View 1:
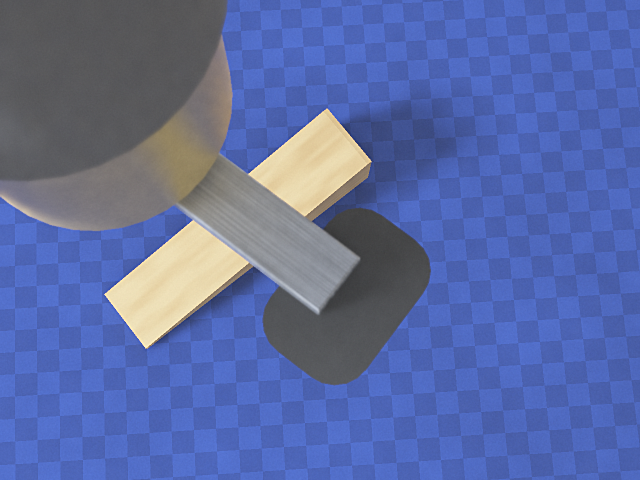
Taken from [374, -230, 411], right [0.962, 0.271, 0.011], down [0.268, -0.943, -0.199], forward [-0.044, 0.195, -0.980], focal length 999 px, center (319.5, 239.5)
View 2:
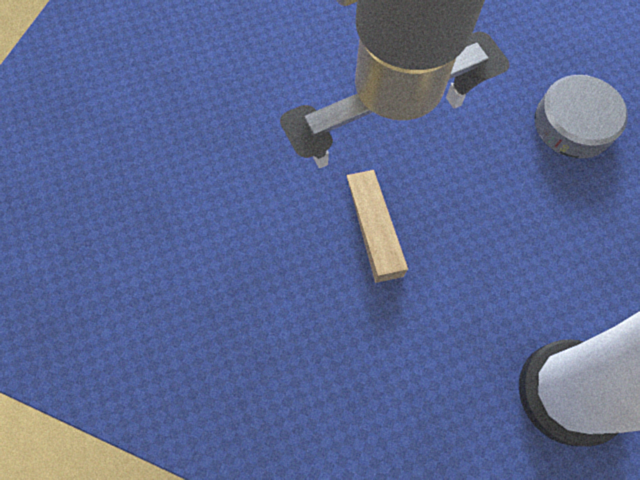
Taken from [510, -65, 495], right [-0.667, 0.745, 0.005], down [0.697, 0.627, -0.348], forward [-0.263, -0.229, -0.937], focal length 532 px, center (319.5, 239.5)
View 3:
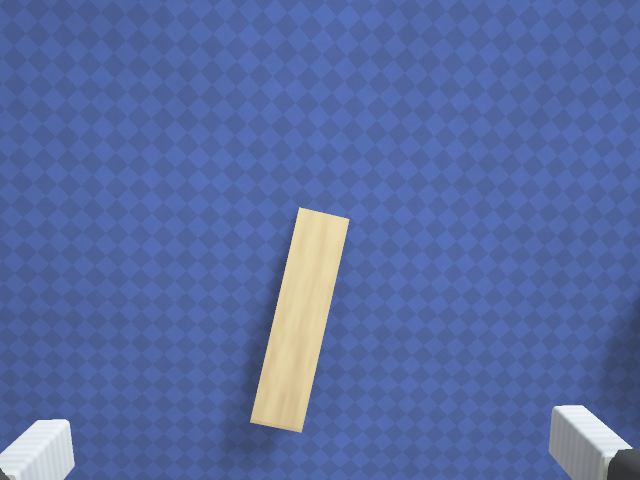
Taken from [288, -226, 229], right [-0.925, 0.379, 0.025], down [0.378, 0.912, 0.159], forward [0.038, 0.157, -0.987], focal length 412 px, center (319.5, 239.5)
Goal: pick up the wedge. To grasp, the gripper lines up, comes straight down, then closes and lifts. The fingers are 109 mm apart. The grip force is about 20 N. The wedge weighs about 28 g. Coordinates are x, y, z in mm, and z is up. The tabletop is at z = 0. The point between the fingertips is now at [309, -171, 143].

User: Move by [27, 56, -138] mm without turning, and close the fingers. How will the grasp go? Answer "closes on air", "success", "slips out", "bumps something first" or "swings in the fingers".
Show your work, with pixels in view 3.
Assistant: Open fingertips: [212, 386] and [398, 381]
Their height above the table: 5 mm
Way in: clear.
The fingers overlap it by 19 mm from their tips.
Width at the pads: 29 mm
Once gripped, the pads press on it about 5° from head-on.
Weight: about 28 g
Center of mass: [294, 341], 29 mm horizontally from the middle of where it's gripped
The pads can hold that.
Answer: success

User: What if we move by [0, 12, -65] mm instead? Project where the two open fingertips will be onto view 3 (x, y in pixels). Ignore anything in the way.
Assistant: [182, 360] and [463, 353]

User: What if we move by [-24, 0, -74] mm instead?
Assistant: [231, 302] and [500, 296]
